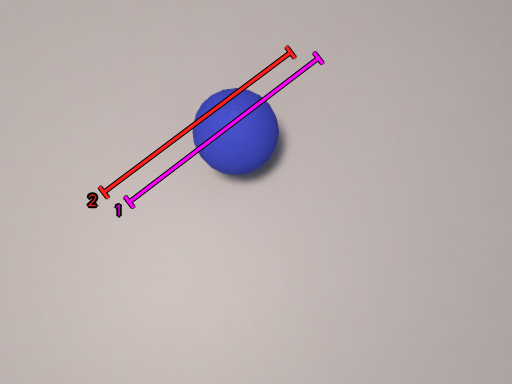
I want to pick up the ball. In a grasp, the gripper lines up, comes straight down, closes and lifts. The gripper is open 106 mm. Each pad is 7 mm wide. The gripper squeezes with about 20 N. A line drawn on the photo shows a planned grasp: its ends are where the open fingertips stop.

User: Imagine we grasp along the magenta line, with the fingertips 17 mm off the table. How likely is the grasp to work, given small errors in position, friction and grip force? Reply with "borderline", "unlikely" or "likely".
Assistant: likely

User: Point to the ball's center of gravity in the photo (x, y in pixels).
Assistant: (235, 132)
